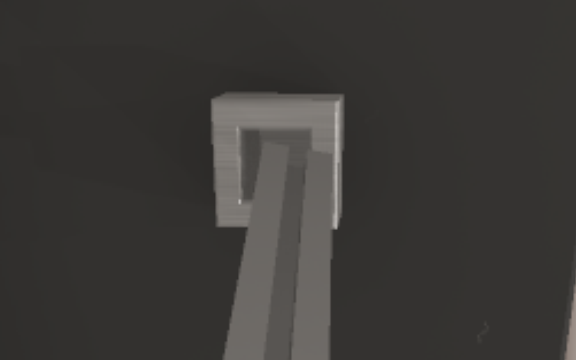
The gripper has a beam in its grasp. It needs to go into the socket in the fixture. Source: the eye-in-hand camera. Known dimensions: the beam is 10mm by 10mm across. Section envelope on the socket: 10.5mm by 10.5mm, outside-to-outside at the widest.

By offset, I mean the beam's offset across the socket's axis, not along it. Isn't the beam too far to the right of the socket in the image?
Yes

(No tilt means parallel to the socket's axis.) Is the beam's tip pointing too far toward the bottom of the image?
No

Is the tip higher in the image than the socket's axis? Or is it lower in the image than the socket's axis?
lower

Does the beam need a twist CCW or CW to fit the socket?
It needs an 11.0° twist CCW.

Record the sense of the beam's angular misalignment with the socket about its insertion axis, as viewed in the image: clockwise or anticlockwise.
clockwise

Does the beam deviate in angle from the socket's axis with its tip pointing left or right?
left

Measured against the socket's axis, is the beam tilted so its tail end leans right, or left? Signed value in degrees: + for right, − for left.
3.5

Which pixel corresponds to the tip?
(292, 179)

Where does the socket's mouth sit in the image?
(275, 166)

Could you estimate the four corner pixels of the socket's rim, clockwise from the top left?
(238, 129), (310, 130), (310, 202), (241, 201)

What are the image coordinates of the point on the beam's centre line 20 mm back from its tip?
(285, 248)

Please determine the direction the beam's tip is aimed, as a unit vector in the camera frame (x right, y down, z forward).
[0.03, -0.63, 0.77]

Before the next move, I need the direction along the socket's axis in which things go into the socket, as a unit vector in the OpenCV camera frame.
[0.10, -0.41, 0.91]

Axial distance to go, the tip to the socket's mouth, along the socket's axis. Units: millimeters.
Hard to tell when looking along the axis: about 0 to 11 mm. A look from the side would settle it.

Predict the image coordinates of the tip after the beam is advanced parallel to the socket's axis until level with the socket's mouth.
(295, 176)
